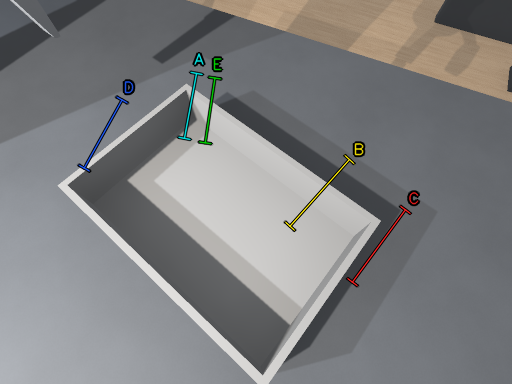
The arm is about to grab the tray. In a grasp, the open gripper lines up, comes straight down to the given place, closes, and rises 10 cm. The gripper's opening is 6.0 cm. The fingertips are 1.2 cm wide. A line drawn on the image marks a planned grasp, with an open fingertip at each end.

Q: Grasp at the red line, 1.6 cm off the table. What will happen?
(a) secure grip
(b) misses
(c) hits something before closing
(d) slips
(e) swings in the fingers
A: b
